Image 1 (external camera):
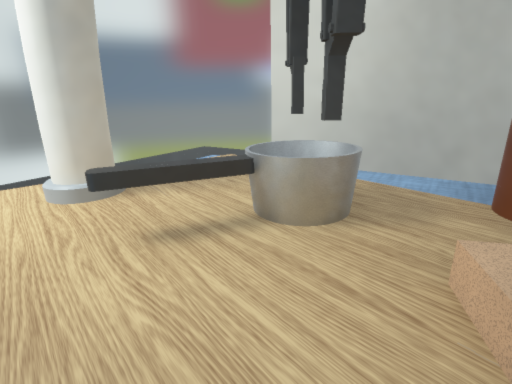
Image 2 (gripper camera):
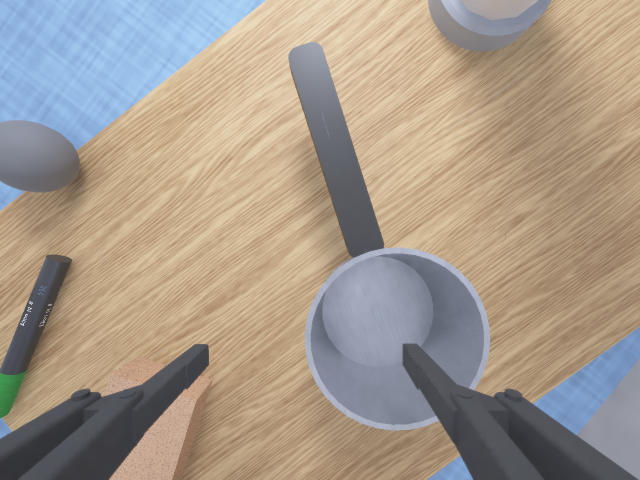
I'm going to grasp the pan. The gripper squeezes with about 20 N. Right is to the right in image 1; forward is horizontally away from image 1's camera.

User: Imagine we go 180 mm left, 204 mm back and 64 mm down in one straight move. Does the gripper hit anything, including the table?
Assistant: No
